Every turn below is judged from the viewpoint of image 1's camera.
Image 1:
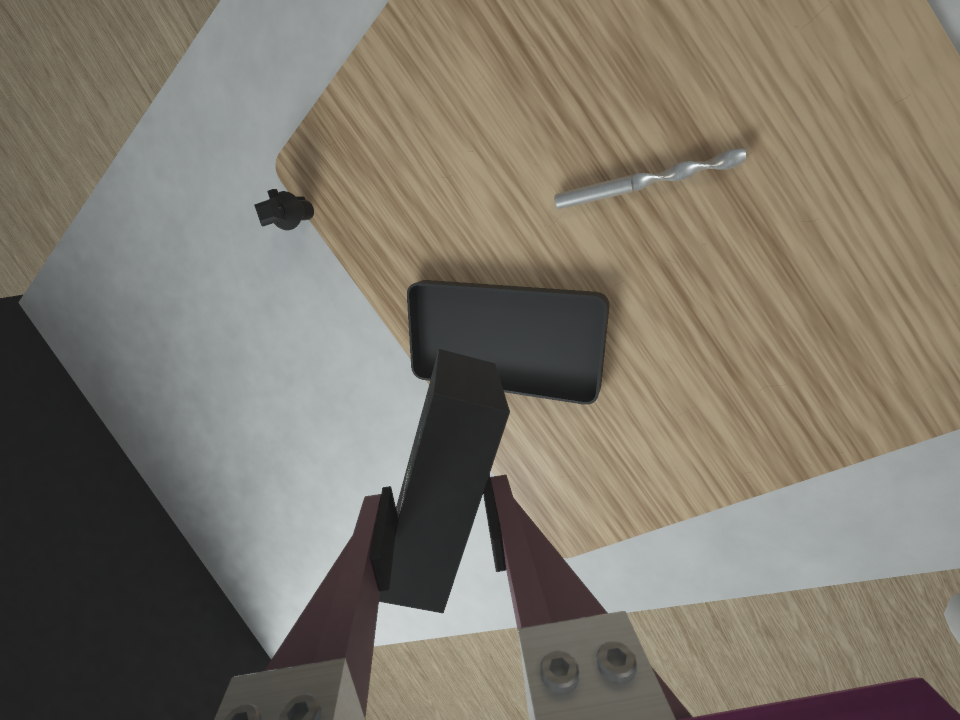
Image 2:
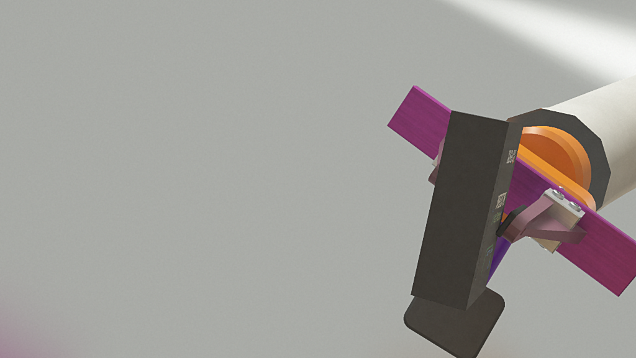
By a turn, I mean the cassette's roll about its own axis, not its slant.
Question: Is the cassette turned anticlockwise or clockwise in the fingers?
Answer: Clockwise
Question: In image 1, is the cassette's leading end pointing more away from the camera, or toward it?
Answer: Away
